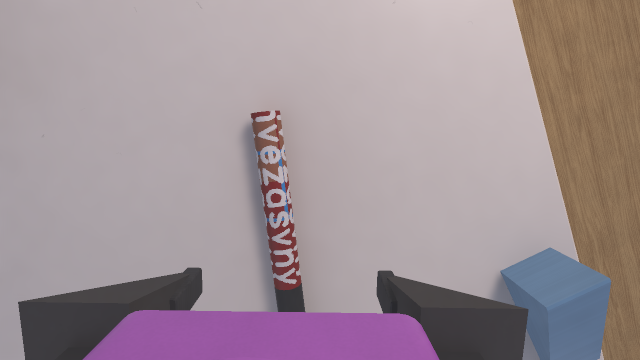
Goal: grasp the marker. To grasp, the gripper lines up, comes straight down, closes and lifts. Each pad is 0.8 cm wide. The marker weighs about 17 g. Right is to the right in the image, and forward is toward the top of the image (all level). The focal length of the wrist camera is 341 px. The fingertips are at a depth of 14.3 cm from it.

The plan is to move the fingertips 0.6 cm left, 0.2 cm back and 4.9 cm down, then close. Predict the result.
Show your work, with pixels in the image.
Open fingertips: [221, 244] and [351, 246]
Their height above the table: 1.4 cm
Way in: clear.
The fingers overlap it by 0.2 cm from their tips.
They meet a corner or a slope.
That's too steep for friction to hold.
Answer: It slips out of the fingers as they lift.

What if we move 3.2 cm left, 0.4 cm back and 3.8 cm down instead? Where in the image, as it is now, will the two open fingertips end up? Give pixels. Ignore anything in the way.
[166, 255] and [304, 257]

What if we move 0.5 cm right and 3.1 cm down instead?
[233, 252] and [376, 255]
